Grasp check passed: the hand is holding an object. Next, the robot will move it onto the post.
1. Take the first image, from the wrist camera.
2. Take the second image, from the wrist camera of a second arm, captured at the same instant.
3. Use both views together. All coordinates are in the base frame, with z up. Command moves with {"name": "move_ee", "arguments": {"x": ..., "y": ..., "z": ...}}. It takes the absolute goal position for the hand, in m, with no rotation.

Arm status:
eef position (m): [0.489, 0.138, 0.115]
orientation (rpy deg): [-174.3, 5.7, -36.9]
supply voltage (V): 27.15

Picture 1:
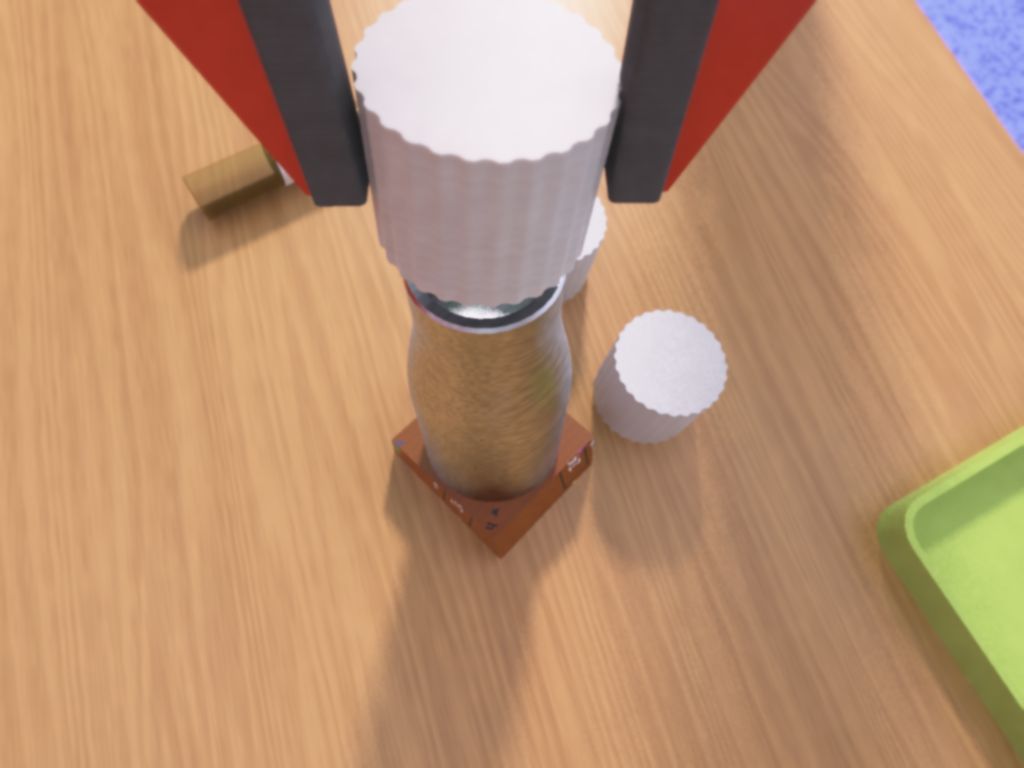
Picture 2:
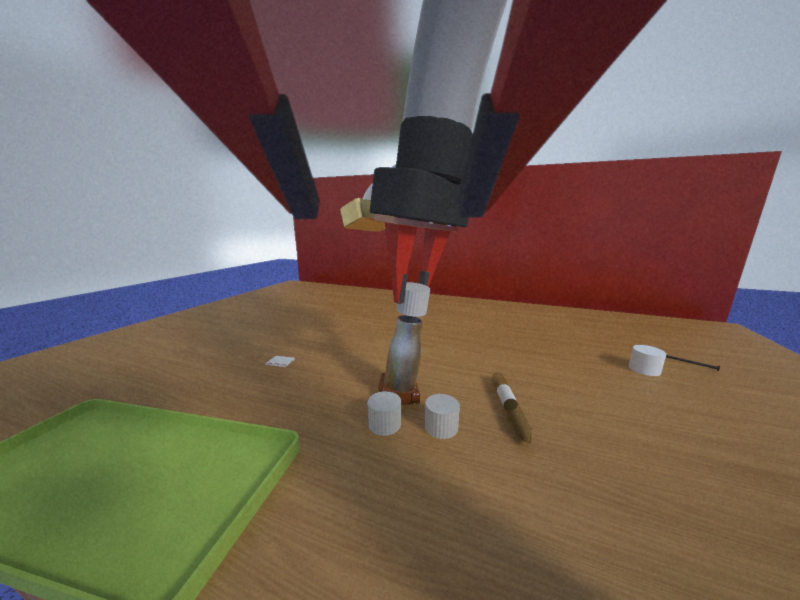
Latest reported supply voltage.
27.15 V
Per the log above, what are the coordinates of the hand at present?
[0.489, 0.138, 0.115]
